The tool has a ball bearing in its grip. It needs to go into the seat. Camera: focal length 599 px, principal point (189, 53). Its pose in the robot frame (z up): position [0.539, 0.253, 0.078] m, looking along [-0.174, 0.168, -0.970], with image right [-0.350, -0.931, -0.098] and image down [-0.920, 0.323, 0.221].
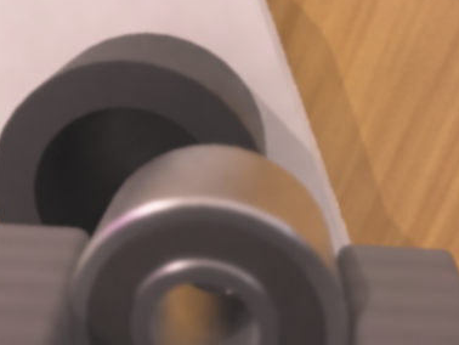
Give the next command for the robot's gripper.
Move the ball bearing 10.3 mm left and 4.3 mm farther from the camera. Then slide it straight in.
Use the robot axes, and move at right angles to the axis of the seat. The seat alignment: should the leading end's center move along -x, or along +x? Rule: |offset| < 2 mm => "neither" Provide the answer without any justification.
+x
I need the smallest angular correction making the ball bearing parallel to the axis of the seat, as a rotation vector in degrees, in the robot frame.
[1, -1, 0]
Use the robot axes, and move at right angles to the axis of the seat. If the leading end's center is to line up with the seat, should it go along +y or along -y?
+y
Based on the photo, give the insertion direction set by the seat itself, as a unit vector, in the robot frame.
[0.00, 0.00, -1.00]
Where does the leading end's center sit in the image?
(215, 254)
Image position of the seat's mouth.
(126, 198)
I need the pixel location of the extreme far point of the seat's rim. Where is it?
(106, 279)
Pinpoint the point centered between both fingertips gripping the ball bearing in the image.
(211, 268)
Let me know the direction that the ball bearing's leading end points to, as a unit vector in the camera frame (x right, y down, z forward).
[0.12, -0.21, 0.97]
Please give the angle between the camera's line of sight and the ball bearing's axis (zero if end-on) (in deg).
31
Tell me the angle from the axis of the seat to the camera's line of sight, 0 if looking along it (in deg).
29
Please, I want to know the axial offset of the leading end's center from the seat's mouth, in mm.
13.5
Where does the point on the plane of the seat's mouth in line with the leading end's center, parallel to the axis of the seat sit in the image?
(221, 190)
